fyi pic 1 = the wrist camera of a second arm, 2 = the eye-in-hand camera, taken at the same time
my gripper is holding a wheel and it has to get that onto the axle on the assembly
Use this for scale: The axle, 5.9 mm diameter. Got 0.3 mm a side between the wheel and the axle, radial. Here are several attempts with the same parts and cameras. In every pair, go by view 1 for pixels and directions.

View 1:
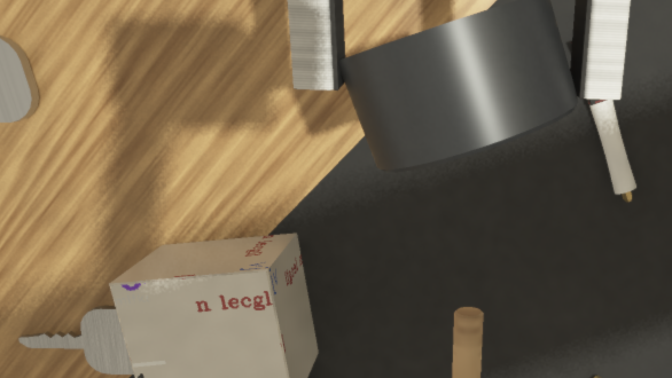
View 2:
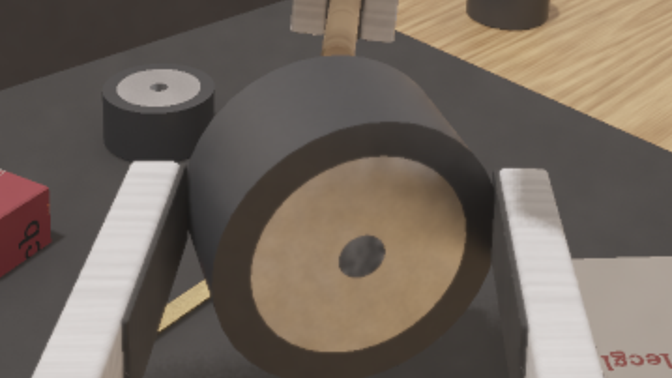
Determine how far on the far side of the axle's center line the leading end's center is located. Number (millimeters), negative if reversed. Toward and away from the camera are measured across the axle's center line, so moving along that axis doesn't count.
+2
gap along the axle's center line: 35 mm

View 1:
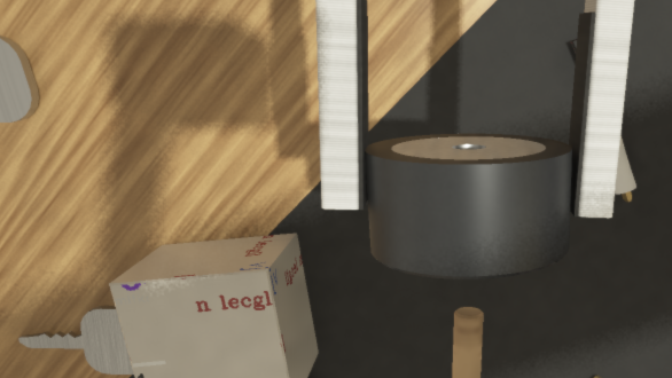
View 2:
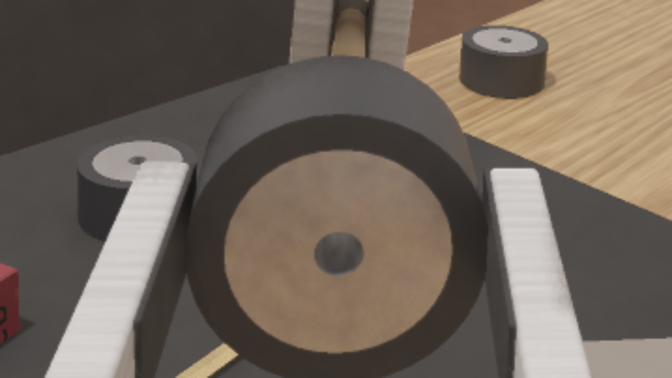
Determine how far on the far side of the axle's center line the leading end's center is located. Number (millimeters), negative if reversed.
+4
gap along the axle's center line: 12 mm
